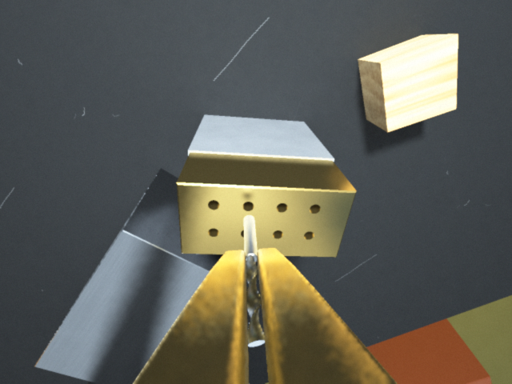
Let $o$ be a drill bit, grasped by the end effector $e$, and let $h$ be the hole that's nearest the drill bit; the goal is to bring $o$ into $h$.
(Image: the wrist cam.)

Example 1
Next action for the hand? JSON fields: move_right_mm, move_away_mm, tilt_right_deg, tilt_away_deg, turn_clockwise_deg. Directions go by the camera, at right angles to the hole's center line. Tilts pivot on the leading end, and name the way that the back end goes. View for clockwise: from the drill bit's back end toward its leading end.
{"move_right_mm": 0.0, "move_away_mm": 0.0, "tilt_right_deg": 0, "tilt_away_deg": 0, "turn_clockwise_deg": 0}
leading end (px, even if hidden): [249, 219]
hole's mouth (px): [248, 206]
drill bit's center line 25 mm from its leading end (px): [251, 259]
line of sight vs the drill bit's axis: 35 degrees
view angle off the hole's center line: 32 degrees
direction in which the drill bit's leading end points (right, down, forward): [-0.06, -0.49, 0.87]
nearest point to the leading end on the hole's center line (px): [249, 218]
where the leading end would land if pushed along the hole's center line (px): [248, 206]
